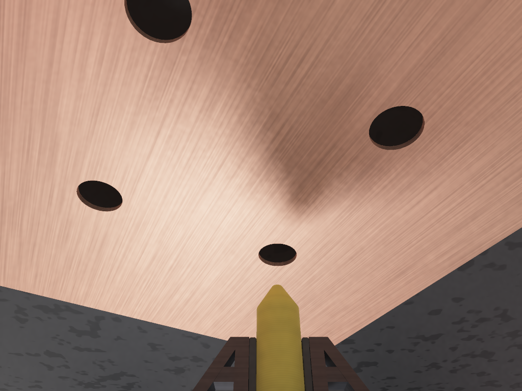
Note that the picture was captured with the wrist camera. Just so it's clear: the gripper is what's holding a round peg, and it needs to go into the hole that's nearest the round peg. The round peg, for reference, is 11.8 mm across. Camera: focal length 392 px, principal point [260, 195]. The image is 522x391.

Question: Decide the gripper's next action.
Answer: Move the round peg 8.4 mm away from the camera. Then slide it straight in.
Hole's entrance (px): [277, 255]
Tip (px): [277, 287]
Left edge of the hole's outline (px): [258, 255]
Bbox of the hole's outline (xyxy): [258, 243, 296, 266]
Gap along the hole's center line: 17.4 mm
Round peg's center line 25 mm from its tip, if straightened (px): [277, 376]
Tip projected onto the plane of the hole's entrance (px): [276, 239]
